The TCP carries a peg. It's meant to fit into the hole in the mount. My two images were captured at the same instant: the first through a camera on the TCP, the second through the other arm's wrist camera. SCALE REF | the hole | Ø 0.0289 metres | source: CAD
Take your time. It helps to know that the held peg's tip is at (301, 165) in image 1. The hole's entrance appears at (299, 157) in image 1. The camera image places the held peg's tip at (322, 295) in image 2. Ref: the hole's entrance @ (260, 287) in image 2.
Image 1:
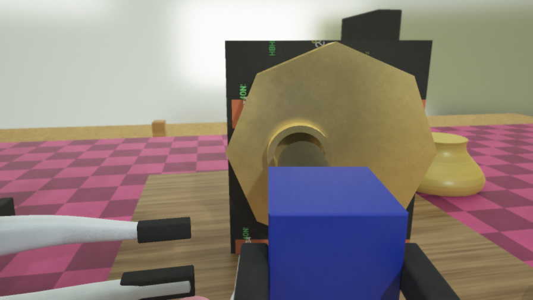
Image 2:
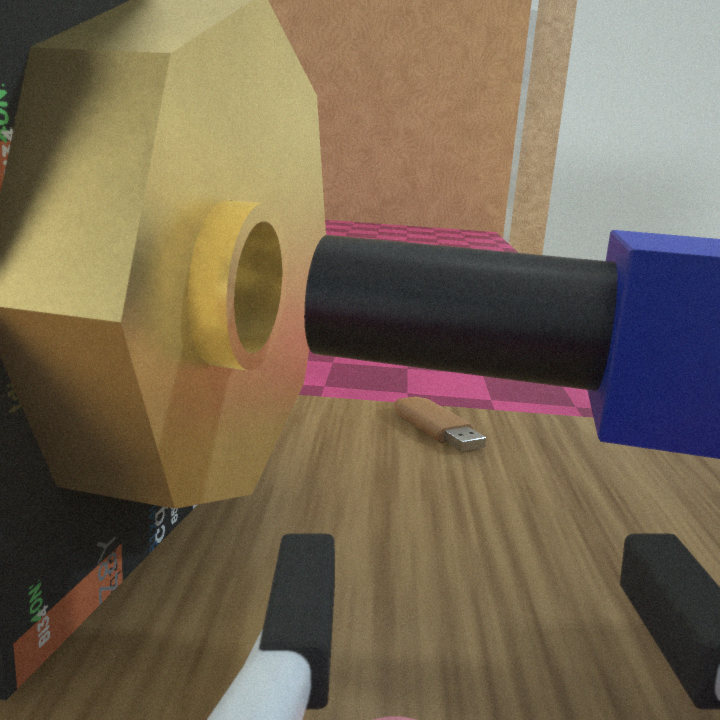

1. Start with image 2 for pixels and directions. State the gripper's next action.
It's lined up and straight, so slide it straight in.
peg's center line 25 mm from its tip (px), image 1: (306, 181)
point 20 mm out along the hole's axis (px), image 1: (302, 168)
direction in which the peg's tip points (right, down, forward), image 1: [0.00, -0.26, 0.97]
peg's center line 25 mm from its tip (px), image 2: (437, 308)
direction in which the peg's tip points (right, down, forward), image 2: [-0.97, -0.13, 0.21]
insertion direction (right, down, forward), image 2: [-0.97, -0.13, 0.21]
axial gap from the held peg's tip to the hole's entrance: 14.3 mm
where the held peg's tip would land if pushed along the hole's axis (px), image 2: (260, 287)
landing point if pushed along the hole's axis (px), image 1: (299, 157)
